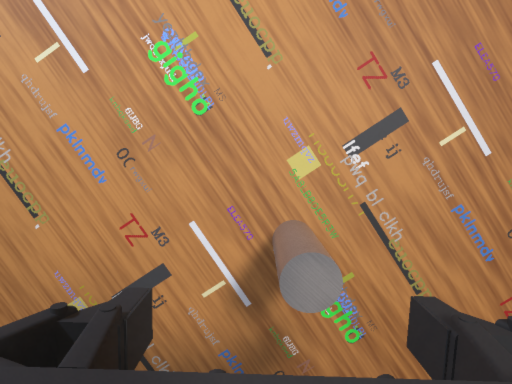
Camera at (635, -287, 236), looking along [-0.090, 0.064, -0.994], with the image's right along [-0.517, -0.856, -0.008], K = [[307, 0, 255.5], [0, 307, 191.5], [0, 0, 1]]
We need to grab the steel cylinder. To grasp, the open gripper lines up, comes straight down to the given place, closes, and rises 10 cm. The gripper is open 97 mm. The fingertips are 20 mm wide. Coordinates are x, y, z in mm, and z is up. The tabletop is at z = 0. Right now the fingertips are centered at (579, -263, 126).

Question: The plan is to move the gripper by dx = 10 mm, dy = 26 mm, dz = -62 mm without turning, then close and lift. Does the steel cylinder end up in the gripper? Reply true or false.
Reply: false

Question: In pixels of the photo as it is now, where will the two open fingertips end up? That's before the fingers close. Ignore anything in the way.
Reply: (143, 268) and (309, 273)

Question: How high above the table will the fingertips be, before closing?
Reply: 64 mm

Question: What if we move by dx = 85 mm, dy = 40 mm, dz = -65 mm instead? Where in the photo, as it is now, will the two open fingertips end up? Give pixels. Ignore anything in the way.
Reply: (52, 170) and (221, 175)

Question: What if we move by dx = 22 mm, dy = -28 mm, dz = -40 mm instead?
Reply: (203, 209) and (399, 215)

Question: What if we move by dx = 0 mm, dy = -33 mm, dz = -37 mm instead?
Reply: (233, 243) and (430, 249)

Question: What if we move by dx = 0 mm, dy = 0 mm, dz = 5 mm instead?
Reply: (147, 320) and (415, 328)

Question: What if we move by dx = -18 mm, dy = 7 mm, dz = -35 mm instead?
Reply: (183, 315) and (378, 321)

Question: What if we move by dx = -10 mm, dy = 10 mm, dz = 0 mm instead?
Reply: (146, 348) and (398, 355)

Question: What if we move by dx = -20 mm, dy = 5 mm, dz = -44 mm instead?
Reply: (193, 307) and (377, 313)

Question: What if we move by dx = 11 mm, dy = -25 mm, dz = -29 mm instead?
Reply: (205, 237) and (414, 243)
